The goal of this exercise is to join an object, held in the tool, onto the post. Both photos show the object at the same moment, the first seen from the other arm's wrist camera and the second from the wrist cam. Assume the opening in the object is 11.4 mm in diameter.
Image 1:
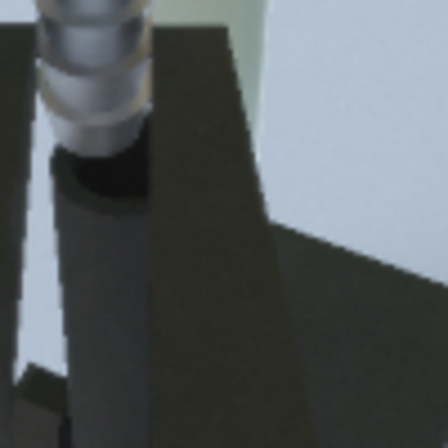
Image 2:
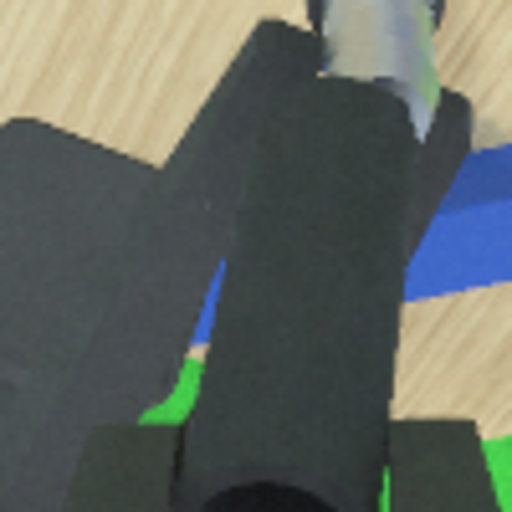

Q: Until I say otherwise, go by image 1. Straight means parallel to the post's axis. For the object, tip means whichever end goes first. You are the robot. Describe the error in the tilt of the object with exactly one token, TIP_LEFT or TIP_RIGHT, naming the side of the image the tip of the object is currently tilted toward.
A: TIP_LEFT
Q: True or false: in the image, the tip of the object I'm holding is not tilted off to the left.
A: False
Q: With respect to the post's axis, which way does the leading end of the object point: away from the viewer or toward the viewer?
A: away
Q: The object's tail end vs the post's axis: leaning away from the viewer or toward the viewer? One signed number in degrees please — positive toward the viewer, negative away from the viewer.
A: +10
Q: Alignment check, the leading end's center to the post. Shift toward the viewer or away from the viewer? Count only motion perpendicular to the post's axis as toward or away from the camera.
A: away
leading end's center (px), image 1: (129, 158)
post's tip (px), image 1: (96, 121)
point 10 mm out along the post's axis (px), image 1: (98, 185)
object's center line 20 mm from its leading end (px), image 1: (136, 305)
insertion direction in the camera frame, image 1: [0.00, -0.70, -0.72]
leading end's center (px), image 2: (336, 143)
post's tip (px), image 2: (382, 119)
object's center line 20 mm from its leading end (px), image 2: (313, 284)
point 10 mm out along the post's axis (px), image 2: (385, 172)
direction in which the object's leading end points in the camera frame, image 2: [0.09, -0.67, 0.73]
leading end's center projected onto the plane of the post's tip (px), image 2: (336, 135)
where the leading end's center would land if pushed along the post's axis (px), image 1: (129, 148)
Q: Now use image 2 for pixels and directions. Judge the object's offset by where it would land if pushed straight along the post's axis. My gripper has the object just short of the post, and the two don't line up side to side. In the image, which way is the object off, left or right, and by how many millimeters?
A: Left, 4 mm
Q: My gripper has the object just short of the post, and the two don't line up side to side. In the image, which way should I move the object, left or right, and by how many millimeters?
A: Right, 4 mm
